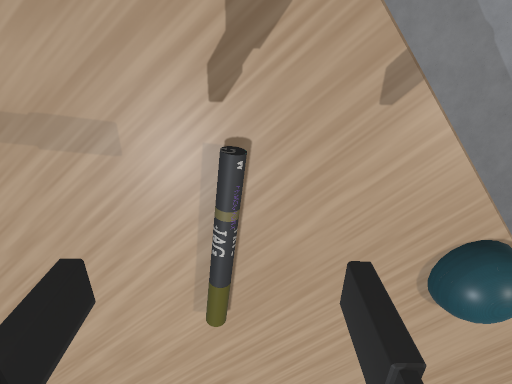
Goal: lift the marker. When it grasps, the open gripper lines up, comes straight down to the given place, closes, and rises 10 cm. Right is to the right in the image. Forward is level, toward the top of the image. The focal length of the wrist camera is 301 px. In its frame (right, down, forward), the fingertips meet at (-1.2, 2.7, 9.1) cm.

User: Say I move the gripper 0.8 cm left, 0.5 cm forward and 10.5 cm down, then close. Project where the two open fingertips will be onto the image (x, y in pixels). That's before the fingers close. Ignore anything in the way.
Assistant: (160, 152) and (285, 154)

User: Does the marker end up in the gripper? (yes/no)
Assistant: yes
